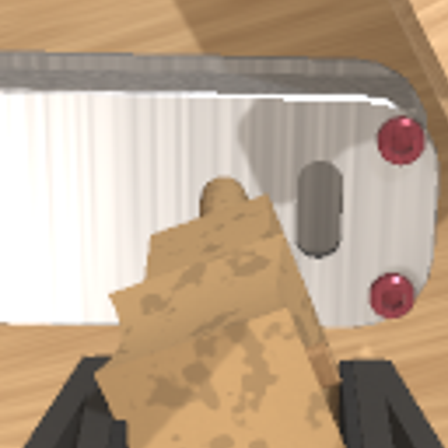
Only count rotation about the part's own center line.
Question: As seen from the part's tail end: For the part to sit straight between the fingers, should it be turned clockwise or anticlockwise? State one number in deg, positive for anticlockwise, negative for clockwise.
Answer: -22
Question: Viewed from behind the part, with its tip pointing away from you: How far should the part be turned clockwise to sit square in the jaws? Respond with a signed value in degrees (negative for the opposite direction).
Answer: 22
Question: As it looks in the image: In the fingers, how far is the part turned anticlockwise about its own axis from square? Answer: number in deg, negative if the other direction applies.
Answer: 22
